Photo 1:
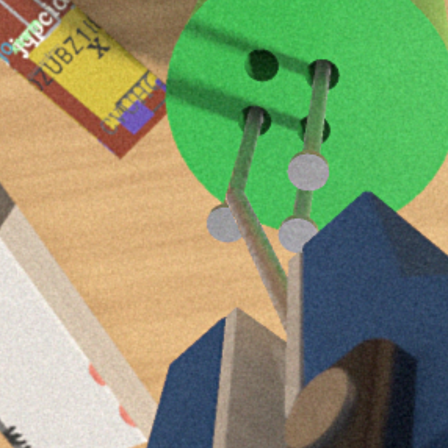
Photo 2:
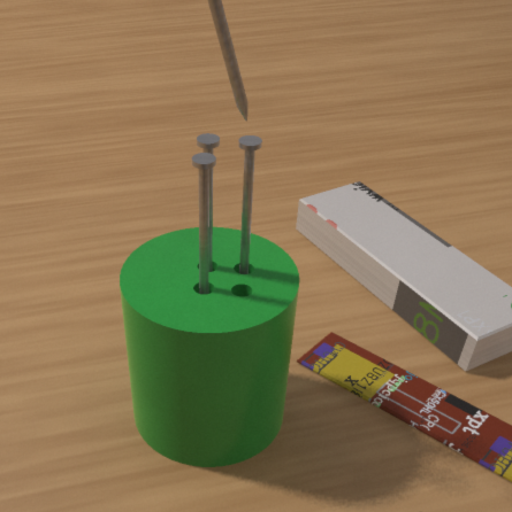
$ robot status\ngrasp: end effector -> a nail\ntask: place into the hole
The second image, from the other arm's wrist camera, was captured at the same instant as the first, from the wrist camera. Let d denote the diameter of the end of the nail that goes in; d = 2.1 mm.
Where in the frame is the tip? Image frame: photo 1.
[231, 187]
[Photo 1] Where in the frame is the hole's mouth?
[261, 65]
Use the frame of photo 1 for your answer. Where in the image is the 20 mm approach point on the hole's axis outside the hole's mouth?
[244, 126]
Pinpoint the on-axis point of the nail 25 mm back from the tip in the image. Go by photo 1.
[281, 293]
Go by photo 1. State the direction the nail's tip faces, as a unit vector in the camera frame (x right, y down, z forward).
[-0.27, -0.38, 0.88]
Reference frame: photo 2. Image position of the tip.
[246, 120]
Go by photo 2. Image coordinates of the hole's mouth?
[241, 290]
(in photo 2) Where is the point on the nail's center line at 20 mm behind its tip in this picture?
[215, 4]
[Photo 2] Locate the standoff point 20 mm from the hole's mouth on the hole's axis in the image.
[245, 206]
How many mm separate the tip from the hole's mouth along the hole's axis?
37 mm
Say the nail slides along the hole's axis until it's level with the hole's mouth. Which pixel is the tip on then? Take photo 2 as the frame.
[239, 292]
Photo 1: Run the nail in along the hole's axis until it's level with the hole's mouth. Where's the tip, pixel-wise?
[266, 60]
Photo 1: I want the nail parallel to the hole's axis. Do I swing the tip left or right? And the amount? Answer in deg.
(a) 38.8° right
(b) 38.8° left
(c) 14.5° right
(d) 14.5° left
c
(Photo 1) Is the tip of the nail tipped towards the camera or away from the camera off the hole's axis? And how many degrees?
Away, 10.8°
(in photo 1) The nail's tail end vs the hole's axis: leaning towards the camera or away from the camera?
Towards
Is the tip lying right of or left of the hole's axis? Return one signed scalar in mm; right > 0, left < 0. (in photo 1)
0
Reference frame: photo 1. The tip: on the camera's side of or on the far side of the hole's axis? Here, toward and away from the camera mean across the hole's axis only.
Camera's side
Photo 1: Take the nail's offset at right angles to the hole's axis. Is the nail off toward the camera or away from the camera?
toward the camera
